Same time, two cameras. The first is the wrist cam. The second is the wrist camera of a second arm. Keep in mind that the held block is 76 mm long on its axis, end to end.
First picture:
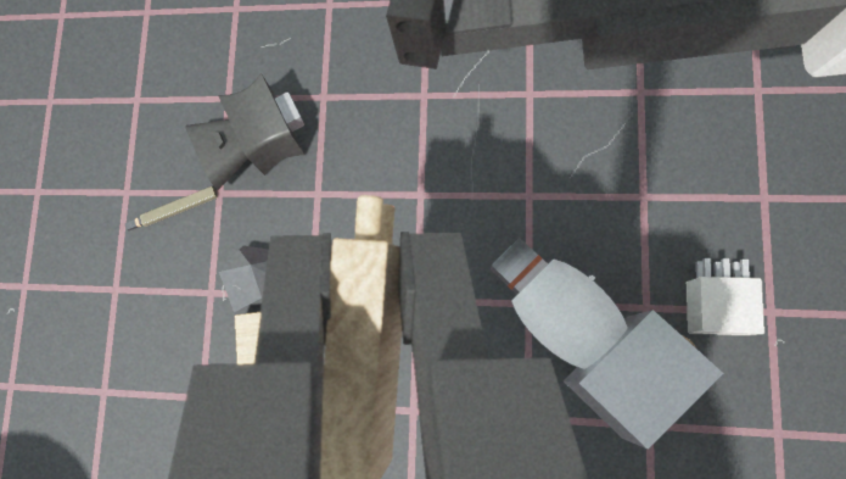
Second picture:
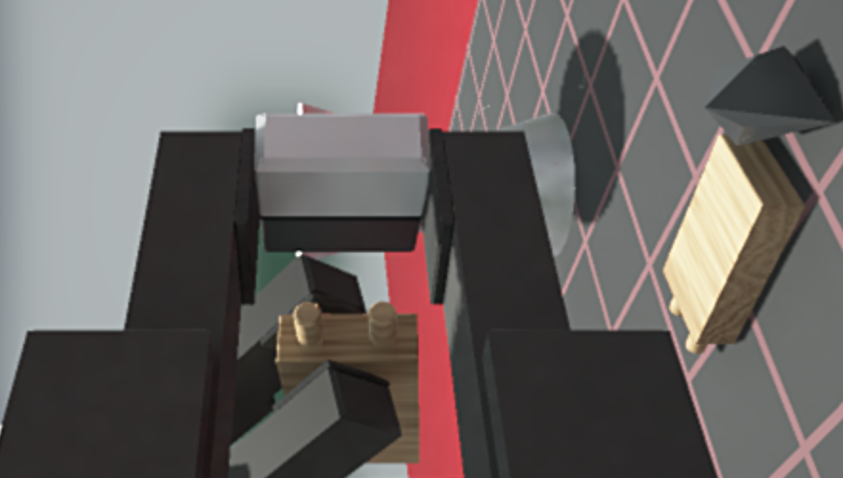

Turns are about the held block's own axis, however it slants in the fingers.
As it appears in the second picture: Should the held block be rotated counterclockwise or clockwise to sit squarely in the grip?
Counterclockwise
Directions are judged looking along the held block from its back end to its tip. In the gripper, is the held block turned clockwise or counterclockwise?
Counterclockwise
